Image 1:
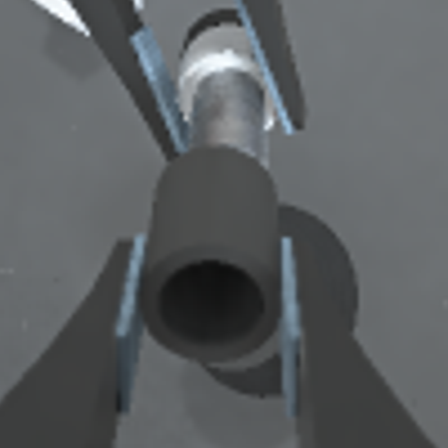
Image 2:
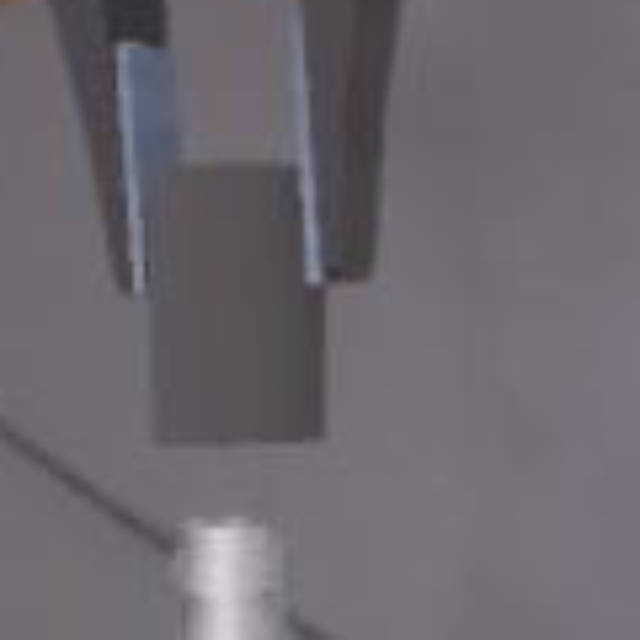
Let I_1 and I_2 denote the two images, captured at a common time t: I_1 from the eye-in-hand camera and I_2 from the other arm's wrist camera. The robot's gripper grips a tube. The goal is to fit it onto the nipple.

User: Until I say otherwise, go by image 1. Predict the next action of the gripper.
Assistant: Shift the tube 1.7 mm right. Then push it straight on.
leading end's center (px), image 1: [215, 198]
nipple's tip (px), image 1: [227, 172]
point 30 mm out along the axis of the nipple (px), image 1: [225, 276]
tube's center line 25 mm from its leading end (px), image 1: [211, 296]
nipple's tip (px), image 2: [229, 522]
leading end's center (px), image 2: [240, 441]
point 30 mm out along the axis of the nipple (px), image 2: [217, 234]
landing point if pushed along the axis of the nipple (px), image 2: [243, 523]
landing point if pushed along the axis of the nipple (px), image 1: [216, 172]
